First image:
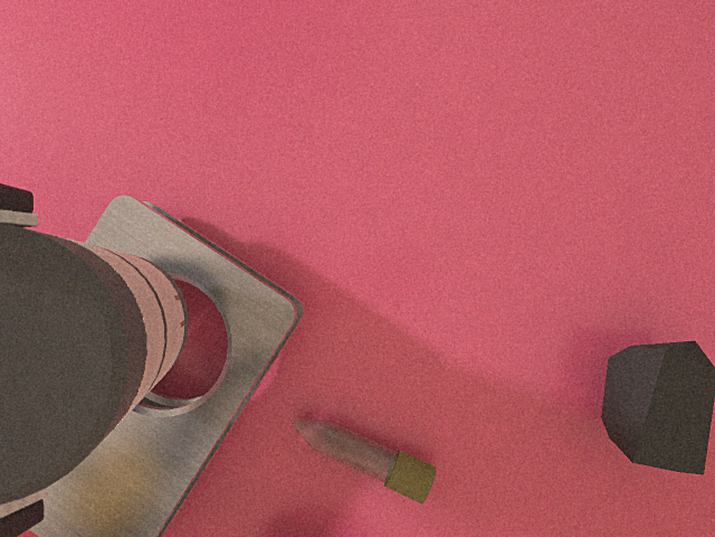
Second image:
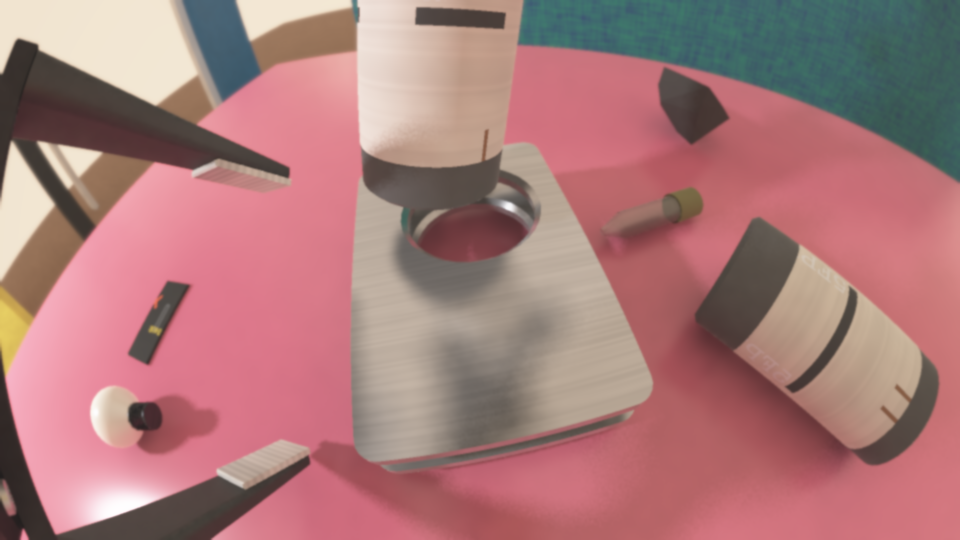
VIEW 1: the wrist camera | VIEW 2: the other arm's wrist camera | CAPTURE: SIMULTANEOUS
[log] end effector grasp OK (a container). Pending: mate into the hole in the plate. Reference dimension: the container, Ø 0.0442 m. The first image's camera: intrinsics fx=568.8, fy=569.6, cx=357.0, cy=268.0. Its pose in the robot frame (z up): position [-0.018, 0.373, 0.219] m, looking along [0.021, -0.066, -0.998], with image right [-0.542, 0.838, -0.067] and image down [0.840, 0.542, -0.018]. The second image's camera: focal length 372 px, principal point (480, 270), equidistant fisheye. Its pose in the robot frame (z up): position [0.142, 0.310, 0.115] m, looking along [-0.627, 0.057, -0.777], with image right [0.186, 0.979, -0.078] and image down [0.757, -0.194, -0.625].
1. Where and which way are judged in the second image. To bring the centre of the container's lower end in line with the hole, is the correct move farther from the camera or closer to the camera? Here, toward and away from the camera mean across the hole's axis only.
Closer

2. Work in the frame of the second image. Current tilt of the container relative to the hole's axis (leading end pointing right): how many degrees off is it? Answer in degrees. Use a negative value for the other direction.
-12

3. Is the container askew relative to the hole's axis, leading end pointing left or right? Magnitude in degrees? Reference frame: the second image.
12 degrees left

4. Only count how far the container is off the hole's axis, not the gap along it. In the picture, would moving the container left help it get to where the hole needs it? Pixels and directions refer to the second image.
No

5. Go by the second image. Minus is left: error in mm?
-11.5 mm

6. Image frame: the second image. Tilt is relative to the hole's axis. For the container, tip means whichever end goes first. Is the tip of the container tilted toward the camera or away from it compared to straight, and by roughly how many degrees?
Toward the camera, 9°

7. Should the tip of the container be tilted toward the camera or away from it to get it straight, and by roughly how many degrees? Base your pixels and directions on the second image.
Away from the camera, 9°
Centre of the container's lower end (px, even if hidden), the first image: (117, 323)
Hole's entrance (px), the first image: (160, 344)
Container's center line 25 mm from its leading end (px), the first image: (96, 329)
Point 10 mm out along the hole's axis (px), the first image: (148, 348)
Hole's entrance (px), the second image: (470, 208)
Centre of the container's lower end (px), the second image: (430, 178)
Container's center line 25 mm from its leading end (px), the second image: (433, 105)
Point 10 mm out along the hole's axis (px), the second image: (467, 185)
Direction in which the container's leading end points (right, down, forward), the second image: [-0.10, 0.75, 0.65]
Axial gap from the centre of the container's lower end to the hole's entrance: 14.1 mm
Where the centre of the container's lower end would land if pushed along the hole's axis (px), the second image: (437, 209)
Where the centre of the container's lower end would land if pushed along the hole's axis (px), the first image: (137, 319)

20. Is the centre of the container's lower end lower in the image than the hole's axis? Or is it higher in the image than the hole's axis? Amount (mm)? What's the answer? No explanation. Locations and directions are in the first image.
9.9 mm higher

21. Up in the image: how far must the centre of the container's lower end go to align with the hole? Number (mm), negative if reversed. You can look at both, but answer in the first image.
-9.9
